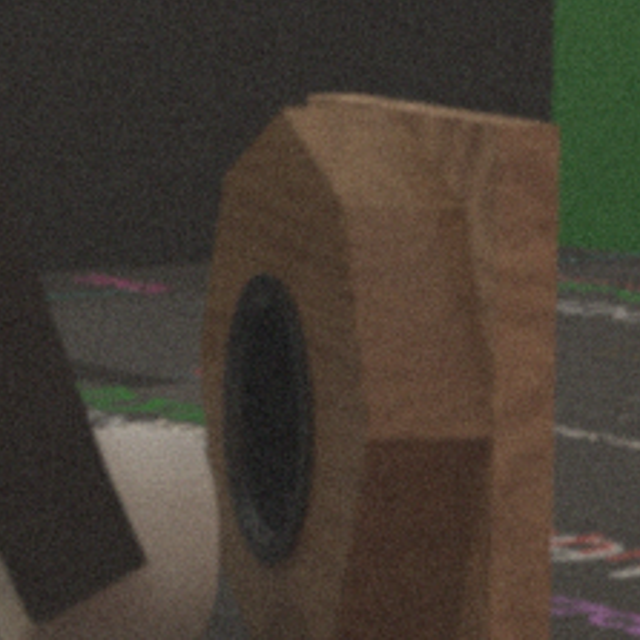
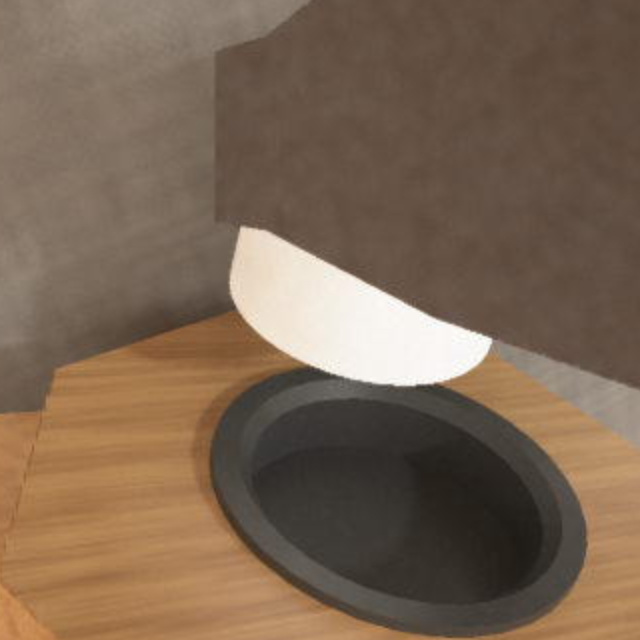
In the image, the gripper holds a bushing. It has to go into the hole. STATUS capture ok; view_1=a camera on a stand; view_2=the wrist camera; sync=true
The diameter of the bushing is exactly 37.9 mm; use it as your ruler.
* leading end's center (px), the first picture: (183, 539)
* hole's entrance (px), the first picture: (261, 417)
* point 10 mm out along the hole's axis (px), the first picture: (208, 417)
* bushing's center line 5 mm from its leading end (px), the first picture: (156, 539)
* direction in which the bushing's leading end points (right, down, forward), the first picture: [0.96, 0.08, 0.28]
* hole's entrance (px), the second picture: (403, 478)
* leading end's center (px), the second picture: (362, 300)
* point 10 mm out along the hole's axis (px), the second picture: (424, 416)
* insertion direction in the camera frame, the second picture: [-0.28, 0.89, 0.36]
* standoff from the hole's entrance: 13.8 mm
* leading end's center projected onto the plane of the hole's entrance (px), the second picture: (337, 381)
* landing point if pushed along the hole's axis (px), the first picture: (257, 538)

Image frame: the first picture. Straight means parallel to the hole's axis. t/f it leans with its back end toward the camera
true

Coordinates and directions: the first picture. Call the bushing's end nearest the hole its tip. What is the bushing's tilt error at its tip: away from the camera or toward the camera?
The tip is off by 3° away from the camera.
